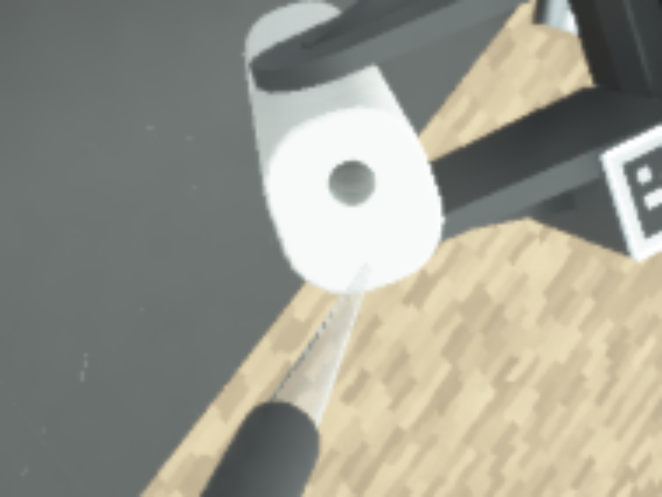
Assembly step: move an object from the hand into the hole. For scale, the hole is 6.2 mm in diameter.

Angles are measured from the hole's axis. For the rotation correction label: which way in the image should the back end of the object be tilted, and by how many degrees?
Right, 16°
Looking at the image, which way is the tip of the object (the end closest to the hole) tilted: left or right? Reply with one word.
right
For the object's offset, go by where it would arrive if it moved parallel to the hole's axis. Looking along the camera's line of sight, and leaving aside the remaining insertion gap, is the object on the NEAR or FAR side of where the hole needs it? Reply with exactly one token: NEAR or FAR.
FAR
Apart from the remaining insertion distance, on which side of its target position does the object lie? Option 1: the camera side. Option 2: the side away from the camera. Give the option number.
2
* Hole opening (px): (352, 183)
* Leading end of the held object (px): (367, 268)
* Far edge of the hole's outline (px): (359, 205)
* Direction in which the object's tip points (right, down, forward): [0.28, -0.16, 0.95]
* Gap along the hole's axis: 18.8 mm
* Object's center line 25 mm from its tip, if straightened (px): (397, 359)
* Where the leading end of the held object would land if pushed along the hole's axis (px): (349, 215)
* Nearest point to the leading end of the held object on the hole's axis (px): (369, 232)
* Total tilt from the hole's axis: 16 degrees
